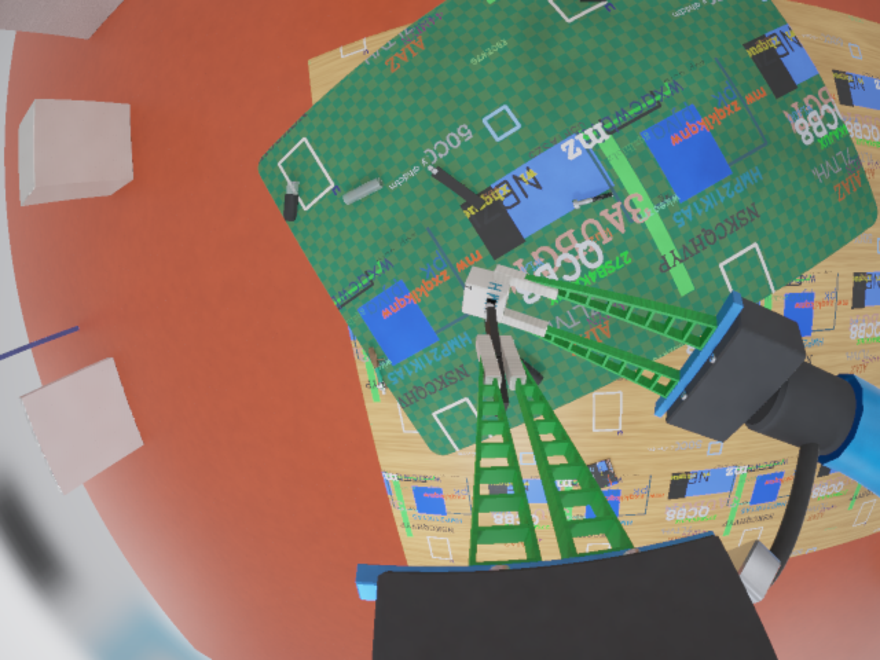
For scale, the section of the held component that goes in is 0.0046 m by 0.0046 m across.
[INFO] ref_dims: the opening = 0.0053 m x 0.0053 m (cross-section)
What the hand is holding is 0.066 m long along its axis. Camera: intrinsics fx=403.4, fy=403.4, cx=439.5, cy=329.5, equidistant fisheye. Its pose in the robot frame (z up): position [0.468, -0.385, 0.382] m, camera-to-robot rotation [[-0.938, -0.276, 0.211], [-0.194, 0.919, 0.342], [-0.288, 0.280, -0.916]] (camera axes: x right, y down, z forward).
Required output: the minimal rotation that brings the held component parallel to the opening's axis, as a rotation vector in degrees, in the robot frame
[0, 17, -9]
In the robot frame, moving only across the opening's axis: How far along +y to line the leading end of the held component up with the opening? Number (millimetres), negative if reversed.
1
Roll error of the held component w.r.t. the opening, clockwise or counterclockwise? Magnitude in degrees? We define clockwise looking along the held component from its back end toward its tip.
Unclear from this view: somewhere between 6 degrees clockwise and 47 degrees counterclockwise. I'd look again from closer, or from another side.
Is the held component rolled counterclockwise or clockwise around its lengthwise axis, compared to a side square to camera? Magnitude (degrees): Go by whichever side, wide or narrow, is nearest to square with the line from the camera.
Unclear from this view: probably between 59 degrees clockwise and 6 degrees clockwise. A closer look or another angle would help.
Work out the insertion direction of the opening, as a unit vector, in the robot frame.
[0.03, -0.48, -0.87]
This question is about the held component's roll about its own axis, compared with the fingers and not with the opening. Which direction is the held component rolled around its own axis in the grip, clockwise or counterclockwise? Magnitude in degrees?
Can't tell exactly from this view: probably between 25 degrees clockwise and 28 degrees counterclockwise. I'd look again from closer, or from another side.
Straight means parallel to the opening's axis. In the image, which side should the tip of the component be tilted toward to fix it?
Right
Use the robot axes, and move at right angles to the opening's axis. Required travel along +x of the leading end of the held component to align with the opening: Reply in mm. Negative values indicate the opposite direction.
-1
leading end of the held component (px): (488, 304)
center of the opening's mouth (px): (491, 302)
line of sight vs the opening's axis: 44 degrees
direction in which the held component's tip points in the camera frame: [-0.01, -0.74, 0.67]
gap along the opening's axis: 3 mm
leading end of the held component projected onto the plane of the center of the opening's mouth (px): (489, 300)
